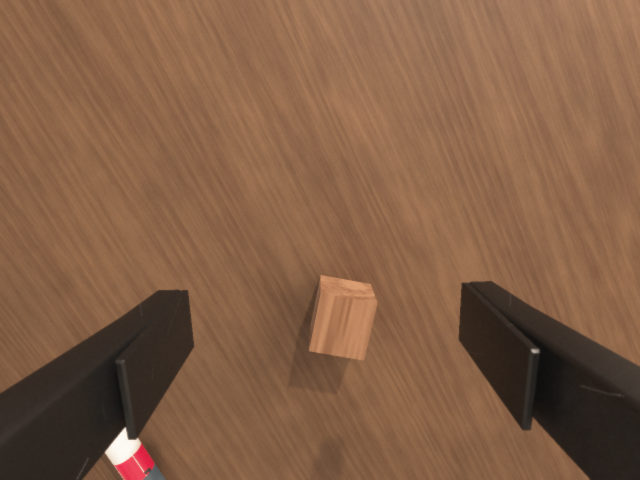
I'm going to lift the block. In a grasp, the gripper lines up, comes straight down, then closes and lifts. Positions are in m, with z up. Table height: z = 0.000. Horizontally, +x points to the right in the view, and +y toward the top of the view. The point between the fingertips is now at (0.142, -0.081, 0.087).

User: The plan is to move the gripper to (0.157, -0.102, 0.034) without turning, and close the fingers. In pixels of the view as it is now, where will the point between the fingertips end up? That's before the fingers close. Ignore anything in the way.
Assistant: (358, 309)

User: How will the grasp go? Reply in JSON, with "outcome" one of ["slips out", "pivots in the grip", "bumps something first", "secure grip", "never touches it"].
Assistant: {"outcome": "never touches it"}
